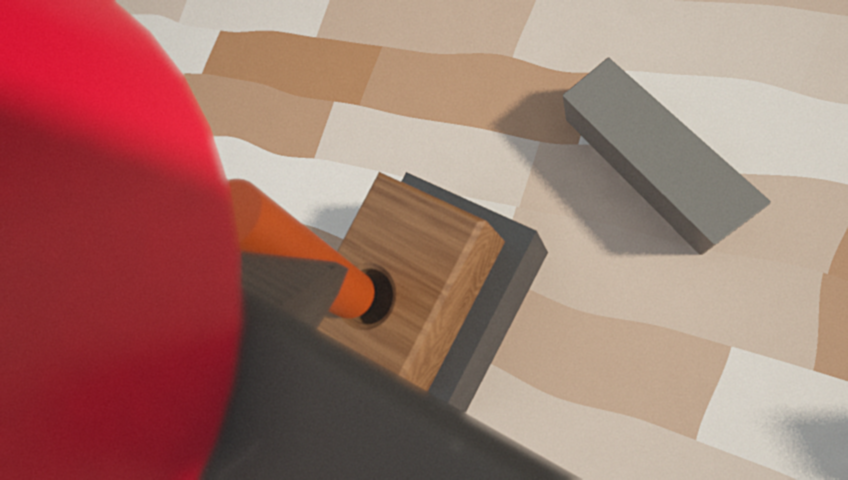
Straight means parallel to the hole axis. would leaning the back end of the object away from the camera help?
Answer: yes
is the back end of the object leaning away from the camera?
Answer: no
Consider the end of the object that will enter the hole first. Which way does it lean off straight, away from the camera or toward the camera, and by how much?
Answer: Away from the camera, 3°
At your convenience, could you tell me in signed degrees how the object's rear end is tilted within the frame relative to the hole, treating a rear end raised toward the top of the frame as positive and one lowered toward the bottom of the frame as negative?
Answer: +10°
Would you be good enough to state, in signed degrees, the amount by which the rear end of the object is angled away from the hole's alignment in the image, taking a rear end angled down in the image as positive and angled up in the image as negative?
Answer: -10°
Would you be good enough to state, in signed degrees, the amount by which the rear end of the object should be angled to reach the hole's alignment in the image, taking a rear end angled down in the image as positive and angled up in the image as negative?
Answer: +10°
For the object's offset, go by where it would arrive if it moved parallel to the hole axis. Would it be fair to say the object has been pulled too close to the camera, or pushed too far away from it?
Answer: pushed
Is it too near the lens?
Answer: No
